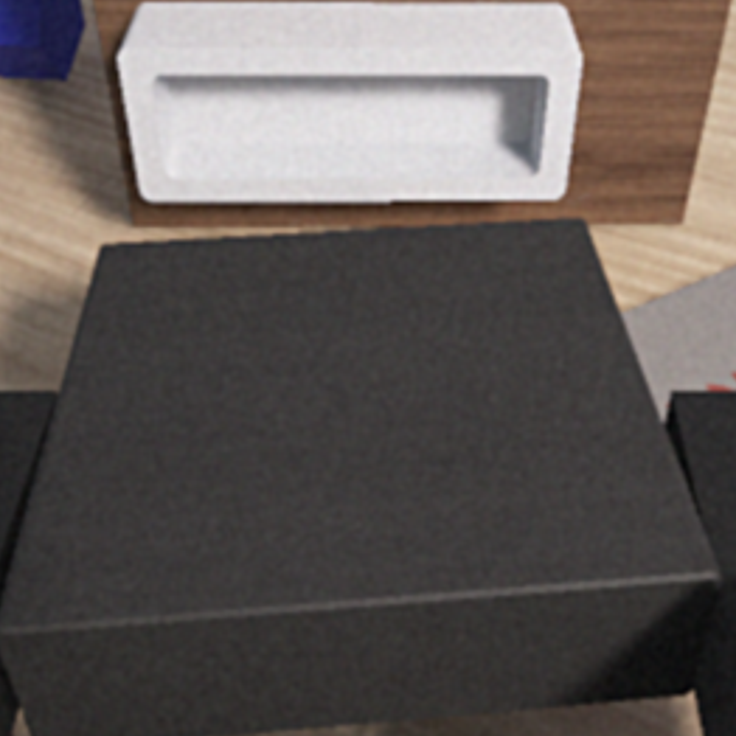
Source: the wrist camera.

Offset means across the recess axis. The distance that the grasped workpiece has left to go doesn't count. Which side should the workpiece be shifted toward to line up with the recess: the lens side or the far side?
the far side
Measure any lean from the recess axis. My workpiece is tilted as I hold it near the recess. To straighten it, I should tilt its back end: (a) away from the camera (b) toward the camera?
a
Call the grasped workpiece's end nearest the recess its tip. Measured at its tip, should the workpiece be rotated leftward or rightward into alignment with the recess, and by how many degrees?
Rightward, 3°
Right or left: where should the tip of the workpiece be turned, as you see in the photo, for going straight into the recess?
right
